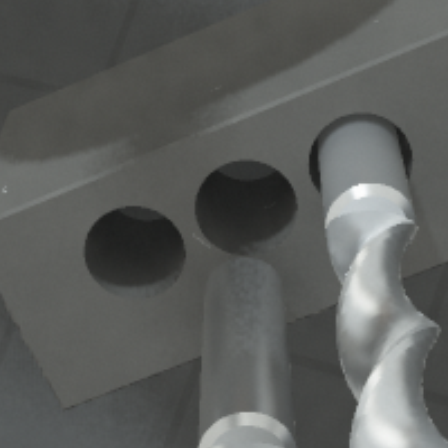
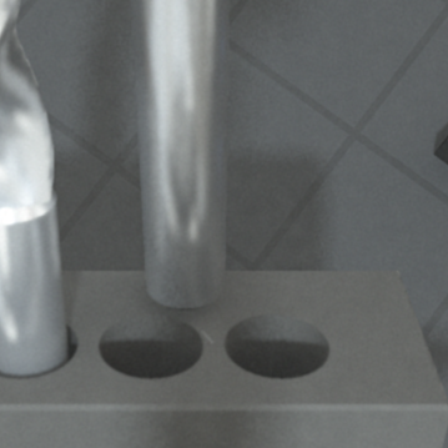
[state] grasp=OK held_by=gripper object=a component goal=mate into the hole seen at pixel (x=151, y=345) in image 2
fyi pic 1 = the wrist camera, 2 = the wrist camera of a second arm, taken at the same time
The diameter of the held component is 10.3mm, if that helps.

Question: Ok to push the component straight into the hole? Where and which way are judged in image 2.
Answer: No. Swing the component's rear end 3 deg away from the viewer, pivoting on its leading end. Shift the component 4.3 mm to the left and 9.9 mm toward the viewer. Then slide it straight in.
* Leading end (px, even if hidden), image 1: [244, 292]
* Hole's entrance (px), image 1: [246, 208]
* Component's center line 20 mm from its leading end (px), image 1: [245, 353]
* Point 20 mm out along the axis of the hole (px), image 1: [245, 274]
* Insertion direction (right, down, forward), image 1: [0.00, -0.47, 0.88]
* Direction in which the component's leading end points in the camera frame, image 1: [-0.01, -0.41, 0.91]
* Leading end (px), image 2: [185, 290]
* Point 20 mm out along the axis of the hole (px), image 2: [150, 201]
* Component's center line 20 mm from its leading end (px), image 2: [183, 153]
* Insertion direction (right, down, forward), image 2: [0.00, 0.80, 0.60]
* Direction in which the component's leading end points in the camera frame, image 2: [0.04, 0.76, 0.65]
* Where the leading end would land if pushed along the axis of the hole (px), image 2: [185, 299]
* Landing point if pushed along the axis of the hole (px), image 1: [244, 287]
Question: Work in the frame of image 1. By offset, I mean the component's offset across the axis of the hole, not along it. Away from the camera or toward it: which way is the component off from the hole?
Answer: away
